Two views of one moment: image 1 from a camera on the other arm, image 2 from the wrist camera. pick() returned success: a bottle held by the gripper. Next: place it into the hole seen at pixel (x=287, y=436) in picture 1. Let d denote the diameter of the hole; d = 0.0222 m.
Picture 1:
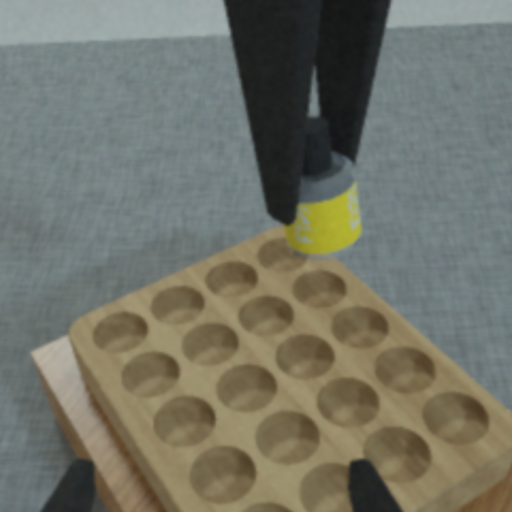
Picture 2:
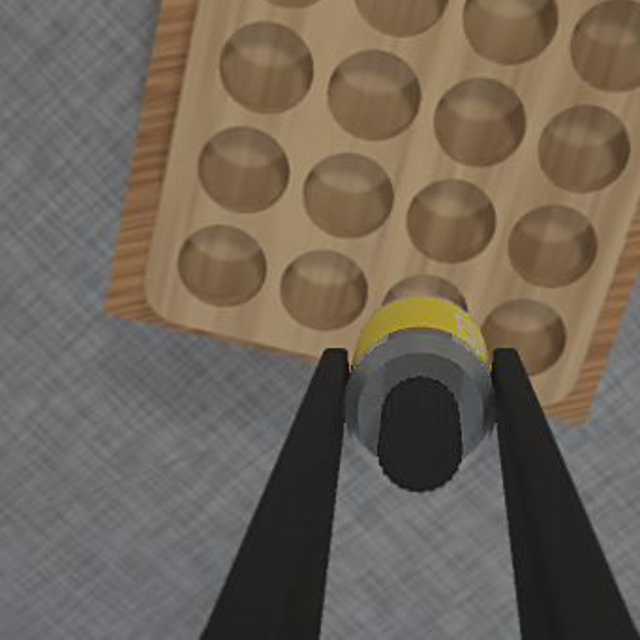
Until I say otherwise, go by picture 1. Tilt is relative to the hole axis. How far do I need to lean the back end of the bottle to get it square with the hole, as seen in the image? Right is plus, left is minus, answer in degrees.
8°
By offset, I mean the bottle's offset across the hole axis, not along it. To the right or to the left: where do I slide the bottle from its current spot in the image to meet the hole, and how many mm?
To the left, 12 mm
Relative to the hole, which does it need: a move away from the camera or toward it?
toward
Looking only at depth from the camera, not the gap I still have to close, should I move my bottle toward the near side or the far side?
Toward the near side.
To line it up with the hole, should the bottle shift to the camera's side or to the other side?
the camera's side
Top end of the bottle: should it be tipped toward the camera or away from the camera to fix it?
toward
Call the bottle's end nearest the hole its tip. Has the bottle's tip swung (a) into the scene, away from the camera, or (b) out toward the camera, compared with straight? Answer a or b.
b
